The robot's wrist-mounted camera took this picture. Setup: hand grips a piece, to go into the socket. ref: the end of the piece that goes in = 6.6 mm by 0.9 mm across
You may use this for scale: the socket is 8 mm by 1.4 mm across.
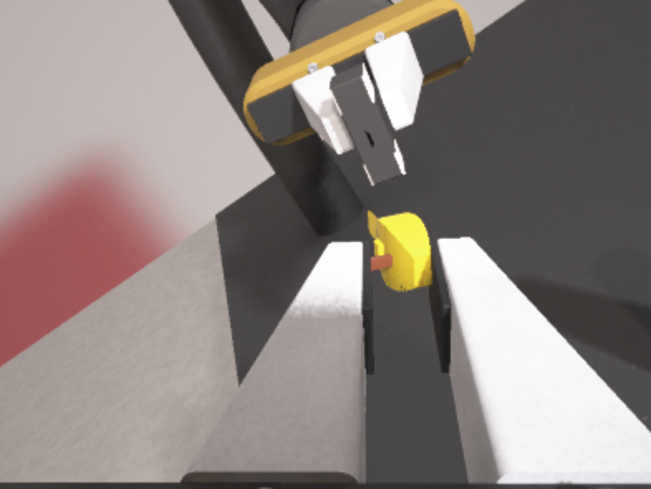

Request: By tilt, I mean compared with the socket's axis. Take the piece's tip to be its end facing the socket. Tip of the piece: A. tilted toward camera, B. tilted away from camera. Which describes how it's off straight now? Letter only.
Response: B
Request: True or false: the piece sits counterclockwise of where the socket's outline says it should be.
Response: False.
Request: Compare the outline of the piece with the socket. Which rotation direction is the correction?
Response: Counterclockwise
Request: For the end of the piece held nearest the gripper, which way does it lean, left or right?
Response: right
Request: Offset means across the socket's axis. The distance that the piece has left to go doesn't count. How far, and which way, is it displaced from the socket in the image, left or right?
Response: 1 mm left
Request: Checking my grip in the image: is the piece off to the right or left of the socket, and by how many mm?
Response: Left, 1 mm
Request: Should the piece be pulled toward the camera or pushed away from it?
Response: pushed
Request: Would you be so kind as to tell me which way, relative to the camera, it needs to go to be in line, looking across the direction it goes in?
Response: Away from the camera
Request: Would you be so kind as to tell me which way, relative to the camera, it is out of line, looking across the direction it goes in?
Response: Toward the camera
